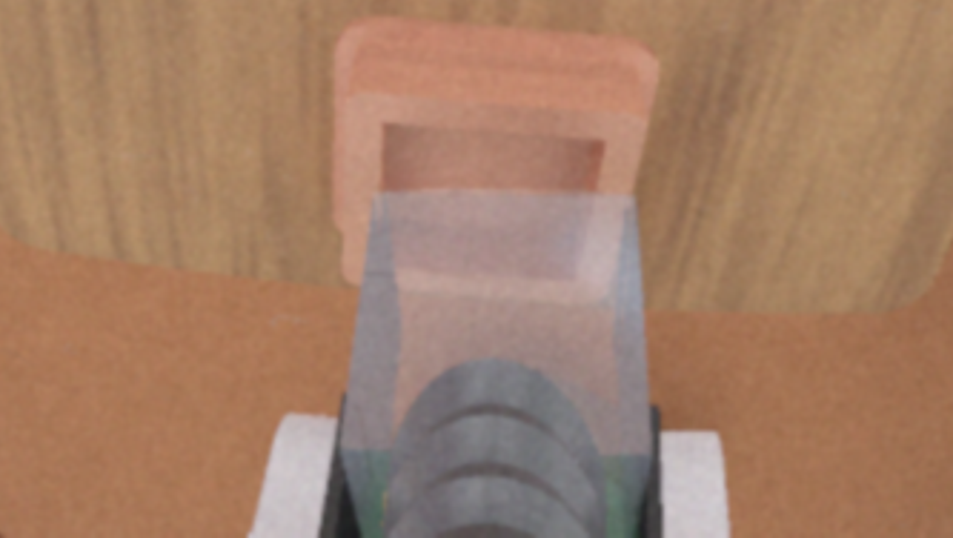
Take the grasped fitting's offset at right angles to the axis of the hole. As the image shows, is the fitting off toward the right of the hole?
Yes

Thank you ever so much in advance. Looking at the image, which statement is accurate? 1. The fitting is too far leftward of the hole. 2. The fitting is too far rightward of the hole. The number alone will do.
2

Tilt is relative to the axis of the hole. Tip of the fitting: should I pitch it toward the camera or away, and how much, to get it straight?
Away, 3°

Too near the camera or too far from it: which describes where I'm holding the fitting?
Too near the camera.

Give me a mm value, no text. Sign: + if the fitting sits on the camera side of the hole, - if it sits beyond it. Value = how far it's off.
4

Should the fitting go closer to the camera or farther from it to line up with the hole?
Farther

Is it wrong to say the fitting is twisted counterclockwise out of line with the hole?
No
